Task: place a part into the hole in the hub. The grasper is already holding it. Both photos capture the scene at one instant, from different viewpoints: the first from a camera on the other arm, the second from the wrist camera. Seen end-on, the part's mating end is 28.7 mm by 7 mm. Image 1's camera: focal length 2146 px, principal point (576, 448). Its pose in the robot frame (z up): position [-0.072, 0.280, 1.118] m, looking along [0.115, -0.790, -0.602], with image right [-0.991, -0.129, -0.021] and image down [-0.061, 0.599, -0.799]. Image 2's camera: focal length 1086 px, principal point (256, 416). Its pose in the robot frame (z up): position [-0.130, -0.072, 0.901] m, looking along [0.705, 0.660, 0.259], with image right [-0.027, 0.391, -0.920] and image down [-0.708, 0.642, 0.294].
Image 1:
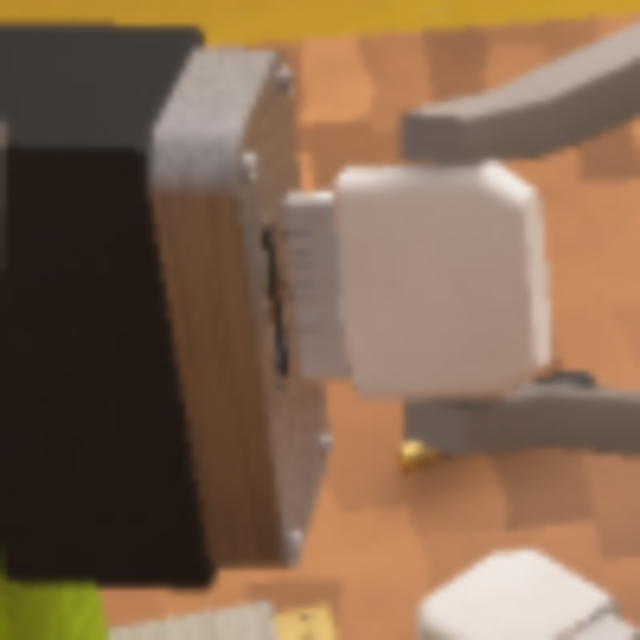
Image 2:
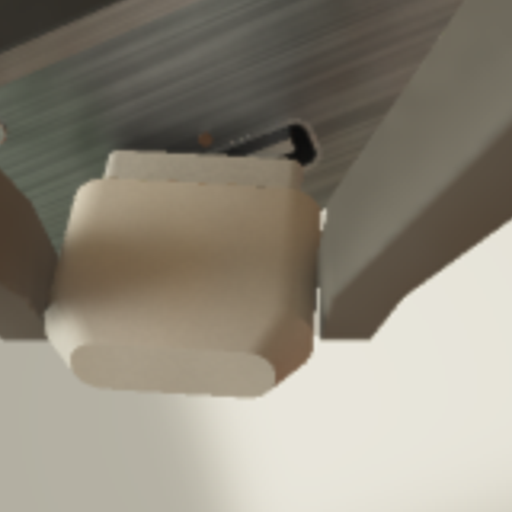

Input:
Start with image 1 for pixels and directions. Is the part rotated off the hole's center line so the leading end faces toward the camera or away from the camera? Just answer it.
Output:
Away
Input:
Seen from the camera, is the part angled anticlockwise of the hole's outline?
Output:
No
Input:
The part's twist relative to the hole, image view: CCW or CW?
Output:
CW
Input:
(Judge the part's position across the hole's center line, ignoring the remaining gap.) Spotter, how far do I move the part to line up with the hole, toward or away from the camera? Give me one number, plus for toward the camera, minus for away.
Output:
+2 mm
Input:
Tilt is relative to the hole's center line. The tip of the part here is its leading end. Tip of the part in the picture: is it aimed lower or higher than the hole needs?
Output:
lower
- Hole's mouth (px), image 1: (274, 306)
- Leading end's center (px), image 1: (300, 288)
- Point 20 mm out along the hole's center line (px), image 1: (402, 310)
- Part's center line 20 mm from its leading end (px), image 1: (421, 284)
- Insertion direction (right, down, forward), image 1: [-1.00, -0.04, 0.08]
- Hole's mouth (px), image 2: (223, 174)
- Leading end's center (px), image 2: (205, 172)
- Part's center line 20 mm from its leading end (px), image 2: (189, 268)
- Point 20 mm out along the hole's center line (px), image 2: (221, 248)
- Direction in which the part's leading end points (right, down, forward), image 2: [0.08, -0.80, 0.60]
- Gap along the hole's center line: 4 mm
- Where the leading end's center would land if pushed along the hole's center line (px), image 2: (206, 160)
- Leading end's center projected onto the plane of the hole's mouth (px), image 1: (277, 287)
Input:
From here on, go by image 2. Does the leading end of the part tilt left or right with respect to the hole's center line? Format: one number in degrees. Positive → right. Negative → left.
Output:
4.8
